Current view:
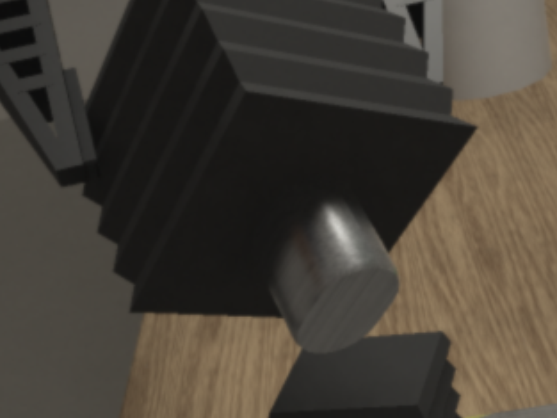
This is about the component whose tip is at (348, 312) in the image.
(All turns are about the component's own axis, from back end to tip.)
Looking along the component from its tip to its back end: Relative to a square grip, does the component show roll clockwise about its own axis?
Yes
